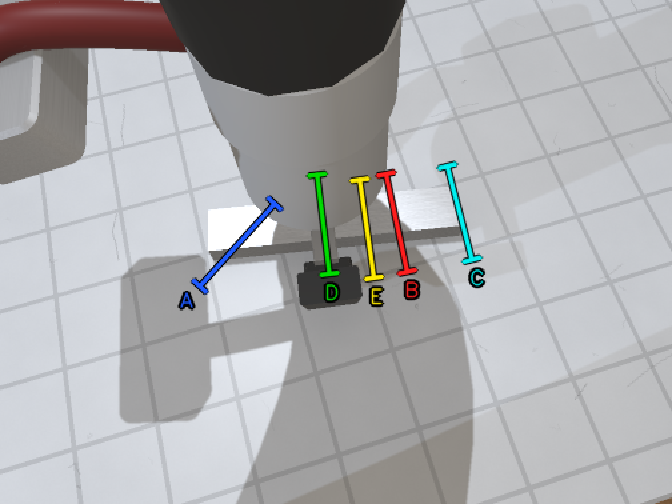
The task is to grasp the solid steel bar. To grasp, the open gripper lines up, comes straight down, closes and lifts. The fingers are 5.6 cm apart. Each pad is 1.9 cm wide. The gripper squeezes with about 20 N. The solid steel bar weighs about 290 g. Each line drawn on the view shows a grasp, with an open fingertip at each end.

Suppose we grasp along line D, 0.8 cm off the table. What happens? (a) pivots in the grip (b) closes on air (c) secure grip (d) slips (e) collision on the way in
c
